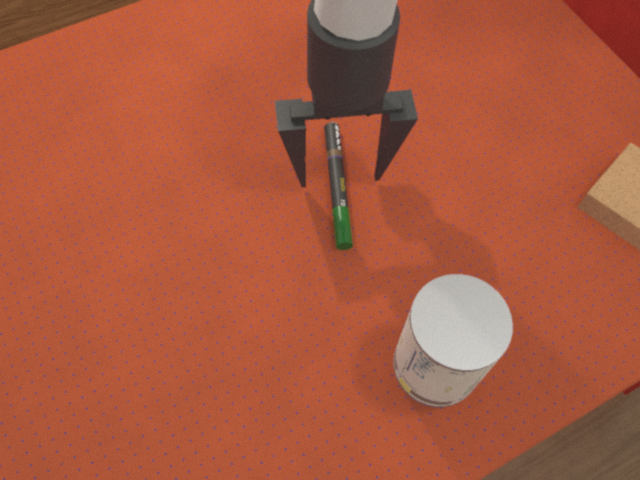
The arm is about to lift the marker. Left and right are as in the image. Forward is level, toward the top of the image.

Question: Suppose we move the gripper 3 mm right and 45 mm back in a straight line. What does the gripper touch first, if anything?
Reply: Nothing
